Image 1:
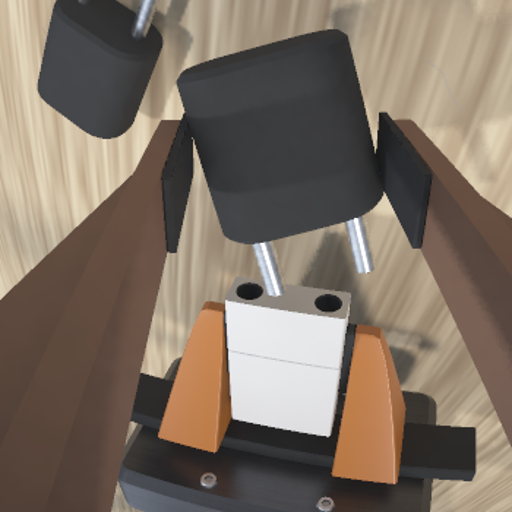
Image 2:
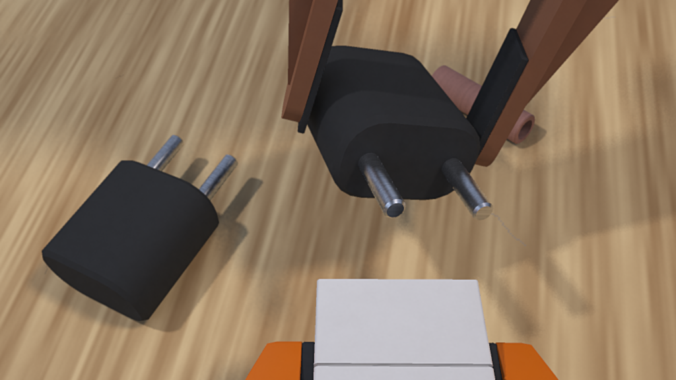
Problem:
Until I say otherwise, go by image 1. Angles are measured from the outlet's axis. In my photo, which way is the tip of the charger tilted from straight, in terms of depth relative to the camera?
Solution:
Toward the camera
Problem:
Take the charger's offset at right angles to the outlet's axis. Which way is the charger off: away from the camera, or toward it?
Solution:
toward
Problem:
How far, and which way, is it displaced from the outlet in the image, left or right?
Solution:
7 mm right
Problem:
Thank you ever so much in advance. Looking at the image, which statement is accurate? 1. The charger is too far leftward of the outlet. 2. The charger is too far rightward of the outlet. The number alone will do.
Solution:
2
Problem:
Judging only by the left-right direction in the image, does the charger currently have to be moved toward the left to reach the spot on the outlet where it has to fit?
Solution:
Yes
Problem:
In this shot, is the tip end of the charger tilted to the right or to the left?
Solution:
It's tilted to the right.
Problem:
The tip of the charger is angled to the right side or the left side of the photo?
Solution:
It is angled to the right side.
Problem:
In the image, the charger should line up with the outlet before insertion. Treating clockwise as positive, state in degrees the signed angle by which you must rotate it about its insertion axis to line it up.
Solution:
+16°
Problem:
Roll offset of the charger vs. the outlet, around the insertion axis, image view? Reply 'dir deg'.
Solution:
ccw 16
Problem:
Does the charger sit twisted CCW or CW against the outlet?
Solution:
It sits twisted 16° CCW.
